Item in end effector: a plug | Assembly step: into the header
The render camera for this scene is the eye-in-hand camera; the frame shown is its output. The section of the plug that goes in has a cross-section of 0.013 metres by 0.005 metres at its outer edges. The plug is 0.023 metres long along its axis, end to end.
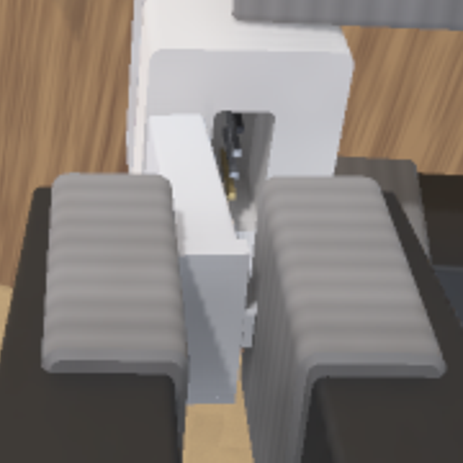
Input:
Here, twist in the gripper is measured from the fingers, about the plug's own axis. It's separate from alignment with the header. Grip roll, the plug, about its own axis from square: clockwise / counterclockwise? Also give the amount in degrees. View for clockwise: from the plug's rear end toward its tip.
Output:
0°
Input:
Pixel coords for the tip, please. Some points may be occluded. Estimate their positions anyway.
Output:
(172, 175)
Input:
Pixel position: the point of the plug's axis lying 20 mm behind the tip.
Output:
(200, 305)
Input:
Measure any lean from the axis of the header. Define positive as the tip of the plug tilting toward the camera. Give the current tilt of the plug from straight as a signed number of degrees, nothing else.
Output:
-4
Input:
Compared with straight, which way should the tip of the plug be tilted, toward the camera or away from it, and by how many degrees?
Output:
Toward the camera, 4°
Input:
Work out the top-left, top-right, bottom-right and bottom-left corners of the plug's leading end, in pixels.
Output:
(148, 113), (203, 113), (194, 233), (142, 234)
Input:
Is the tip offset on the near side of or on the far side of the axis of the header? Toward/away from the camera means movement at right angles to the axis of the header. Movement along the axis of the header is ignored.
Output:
near side
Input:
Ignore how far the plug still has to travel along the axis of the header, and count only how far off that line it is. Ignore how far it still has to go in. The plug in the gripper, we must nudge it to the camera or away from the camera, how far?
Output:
Away from the camera, 1.4 mm.
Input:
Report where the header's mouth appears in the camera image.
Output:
(237, 173)
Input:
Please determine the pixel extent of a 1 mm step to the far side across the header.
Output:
8.7
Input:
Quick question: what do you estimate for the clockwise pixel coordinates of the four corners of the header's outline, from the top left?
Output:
(214, 110), (276, 112), (258, 231), (201, 230)
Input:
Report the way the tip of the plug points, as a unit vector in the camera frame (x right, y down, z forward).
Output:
[-0.05, -0.55, 0.83]
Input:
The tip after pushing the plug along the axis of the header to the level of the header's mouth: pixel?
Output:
(171, 171)
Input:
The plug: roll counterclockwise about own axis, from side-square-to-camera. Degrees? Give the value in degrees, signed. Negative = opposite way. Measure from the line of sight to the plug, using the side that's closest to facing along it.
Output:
-14
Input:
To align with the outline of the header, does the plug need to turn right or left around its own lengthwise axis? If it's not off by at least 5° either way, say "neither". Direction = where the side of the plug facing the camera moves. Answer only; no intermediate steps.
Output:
neither
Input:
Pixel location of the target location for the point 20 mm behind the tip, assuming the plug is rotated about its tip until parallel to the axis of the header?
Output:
(188, 320)
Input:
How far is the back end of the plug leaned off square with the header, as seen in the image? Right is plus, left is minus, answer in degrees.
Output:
3°
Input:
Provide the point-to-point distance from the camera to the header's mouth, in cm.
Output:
11.3 cm
